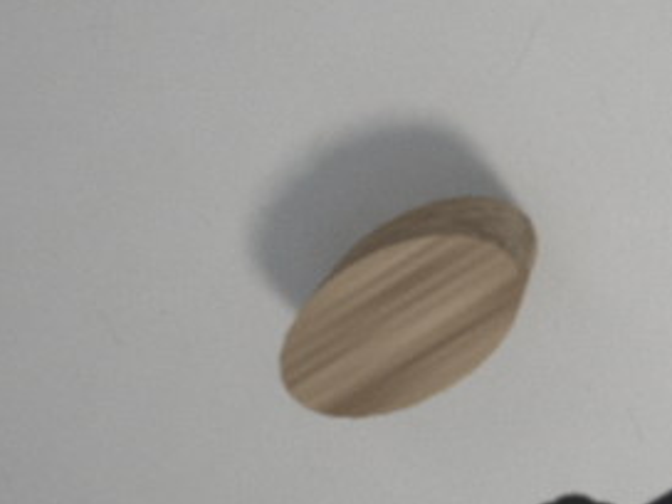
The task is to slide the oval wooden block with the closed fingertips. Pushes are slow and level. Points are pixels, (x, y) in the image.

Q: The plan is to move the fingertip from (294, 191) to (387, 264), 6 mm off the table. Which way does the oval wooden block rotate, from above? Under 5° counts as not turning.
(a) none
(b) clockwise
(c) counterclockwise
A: a
